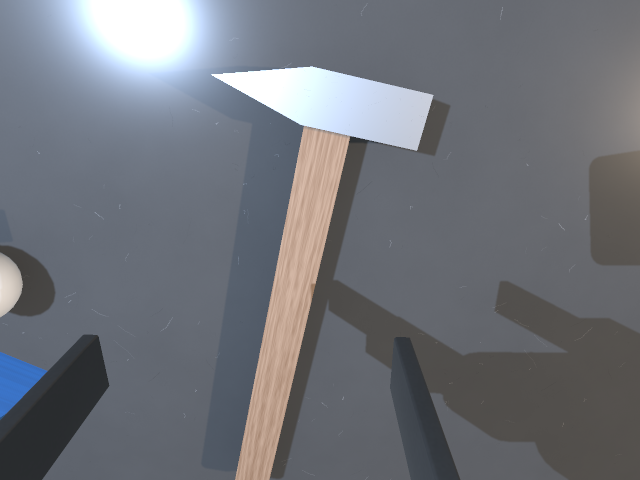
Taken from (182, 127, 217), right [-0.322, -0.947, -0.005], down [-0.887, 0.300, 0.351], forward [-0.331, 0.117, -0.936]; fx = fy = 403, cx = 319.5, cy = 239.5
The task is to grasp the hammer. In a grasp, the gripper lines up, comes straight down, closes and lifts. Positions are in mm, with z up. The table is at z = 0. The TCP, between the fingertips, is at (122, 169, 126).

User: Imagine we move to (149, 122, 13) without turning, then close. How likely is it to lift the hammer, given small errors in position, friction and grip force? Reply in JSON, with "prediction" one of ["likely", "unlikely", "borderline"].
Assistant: {"prediction": "likely"}
